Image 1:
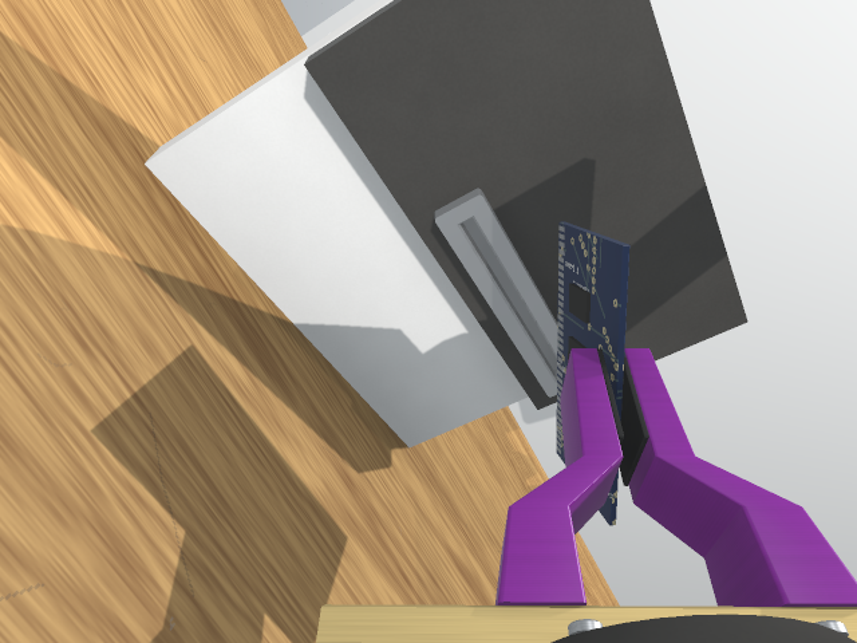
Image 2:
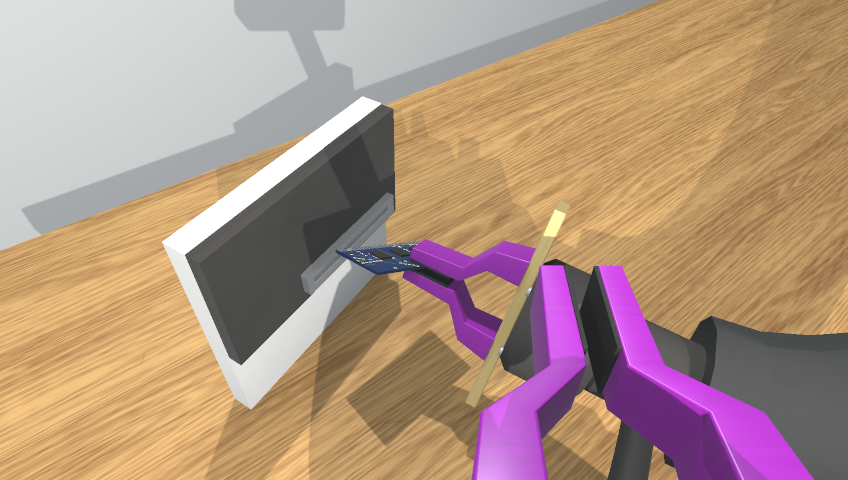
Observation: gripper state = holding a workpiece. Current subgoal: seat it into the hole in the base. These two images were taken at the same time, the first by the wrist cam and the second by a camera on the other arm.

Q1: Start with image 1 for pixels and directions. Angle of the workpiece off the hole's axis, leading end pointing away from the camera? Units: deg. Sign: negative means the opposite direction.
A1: +16
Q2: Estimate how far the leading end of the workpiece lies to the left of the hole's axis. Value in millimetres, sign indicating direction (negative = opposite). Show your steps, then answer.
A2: Leading end at (559, 344), hole at (519, 309)
Gap along the axis ≈ 21.4 mm
Pushed straight in, it lands at (544, 299)
Its miss has a component of 26.9 px to the right
Scale that way ≈ 3.29 px/mm
Offset = 26.9 / 3.29 = 8.2 mm
=> -8.2
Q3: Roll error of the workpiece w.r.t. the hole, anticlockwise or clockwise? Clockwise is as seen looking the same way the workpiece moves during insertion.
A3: clockwise
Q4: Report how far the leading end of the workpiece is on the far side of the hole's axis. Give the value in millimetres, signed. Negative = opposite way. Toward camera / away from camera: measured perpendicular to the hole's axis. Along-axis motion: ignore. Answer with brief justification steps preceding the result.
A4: Image 1: leading end at (559, 344), hole at (519, 309)
Image 2: leading end at (385, 245), hole at (354, 241)
Let g be the gap along the axis, d the offset away from image 1's camera, and s the offset to the right in image 1
s ≈ 8.2 mm
In image 1 it looks 12.1 mm out along the axis: 0.61 g + 0.79 d - 0.03 s = 12.1
In image 2 it looks 16.2 mm out along the axis: 0.89 g + 0.34 d - 0.31 s = 16.2
Solving: g = 21.4 mm, d = -0.9 mm
=> -0.9
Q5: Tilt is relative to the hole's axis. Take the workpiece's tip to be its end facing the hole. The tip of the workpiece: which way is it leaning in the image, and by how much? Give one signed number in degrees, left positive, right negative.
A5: 14°
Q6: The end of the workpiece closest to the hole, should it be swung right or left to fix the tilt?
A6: It should be swung right.
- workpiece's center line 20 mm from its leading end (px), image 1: (591, 371)
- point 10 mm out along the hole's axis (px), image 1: (525, 329)
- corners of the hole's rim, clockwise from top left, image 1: (460, 225), (472, 218), (568, 377), (557, 382)
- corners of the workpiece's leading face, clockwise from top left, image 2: (337, 249), (426, 240), (426, 242), (337, 252)
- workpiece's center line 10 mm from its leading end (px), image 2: (397, 251)
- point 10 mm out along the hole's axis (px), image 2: (368, 248)
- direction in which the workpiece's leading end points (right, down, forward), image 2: [-0.69, -0.29, 0.66]
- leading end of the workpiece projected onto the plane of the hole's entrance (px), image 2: (354, 230)
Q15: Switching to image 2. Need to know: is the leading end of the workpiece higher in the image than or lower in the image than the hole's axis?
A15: higher
